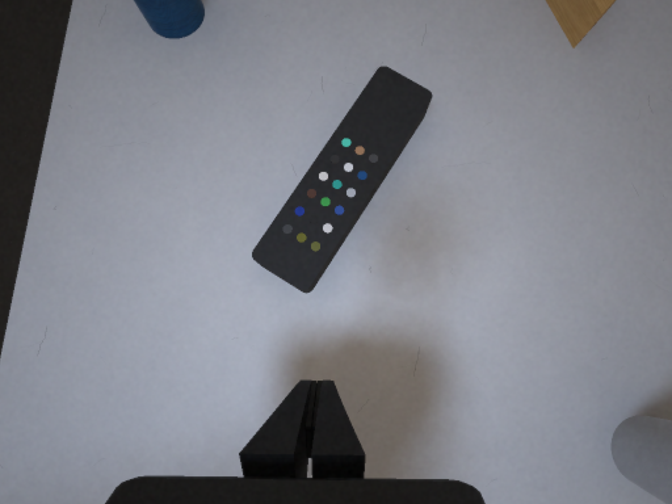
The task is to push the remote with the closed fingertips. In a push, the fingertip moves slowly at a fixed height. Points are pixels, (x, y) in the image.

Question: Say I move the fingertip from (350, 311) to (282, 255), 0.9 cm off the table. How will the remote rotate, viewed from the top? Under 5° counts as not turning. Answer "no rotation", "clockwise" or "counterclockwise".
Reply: clockwise
